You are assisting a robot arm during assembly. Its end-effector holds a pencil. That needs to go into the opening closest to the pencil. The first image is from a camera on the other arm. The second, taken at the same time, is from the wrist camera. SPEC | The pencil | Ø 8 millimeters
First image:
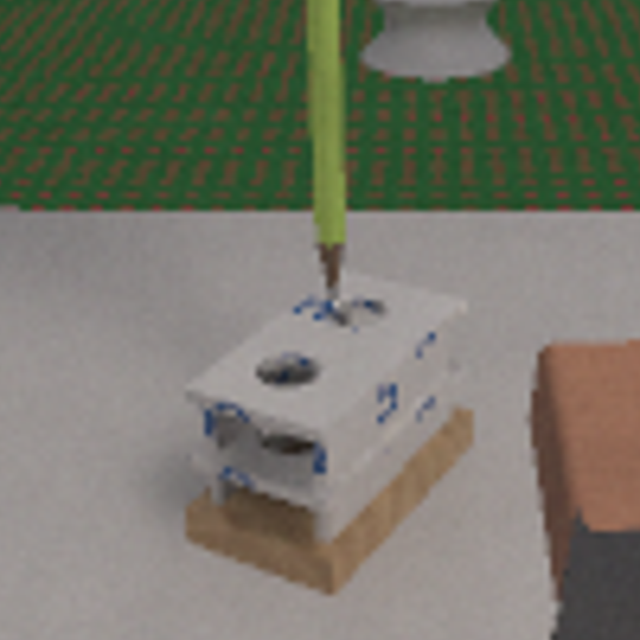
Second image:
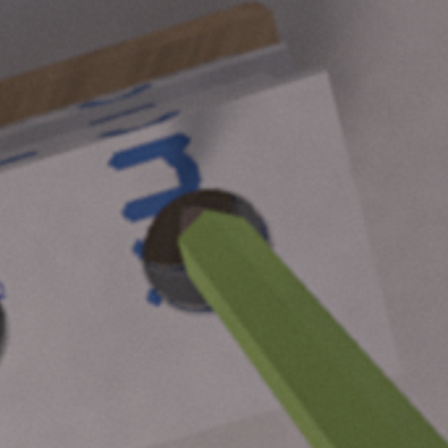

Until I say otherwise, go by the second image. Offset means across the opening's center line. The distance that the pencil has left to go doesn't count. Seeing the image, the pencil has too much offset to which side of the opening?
The left

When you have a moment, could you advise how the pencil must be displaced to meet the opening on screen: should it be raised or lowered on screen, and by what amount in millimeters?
Lowered, 5.3 mm
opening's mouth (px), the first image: [357, 311]
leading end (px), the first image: [332, 301]
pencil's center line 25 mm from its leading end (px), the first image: [329, 206]
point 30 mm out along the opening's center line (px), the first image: [354, 197]
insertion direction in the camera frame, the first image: [0.03, 0.94, 0.34]
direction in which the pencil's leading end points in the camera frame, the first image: [0.03, 0.94, 0.34]
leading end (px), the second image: [185, 209]
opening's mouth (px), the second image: [207, 251]
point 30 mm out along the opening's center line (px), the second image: [266, 327]
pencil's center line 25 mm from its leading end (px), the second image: [232, 266]
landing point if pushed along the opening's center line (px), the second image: [182, 205]
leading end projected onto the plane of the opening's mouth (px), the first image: [333, 308]

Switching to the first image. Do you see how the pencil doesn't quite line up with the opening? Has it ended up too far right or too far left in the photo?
It's ended up too far left.

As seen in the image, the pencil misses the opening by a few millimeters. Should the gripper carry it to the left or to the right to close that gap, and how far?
To the right, 5.8 mm
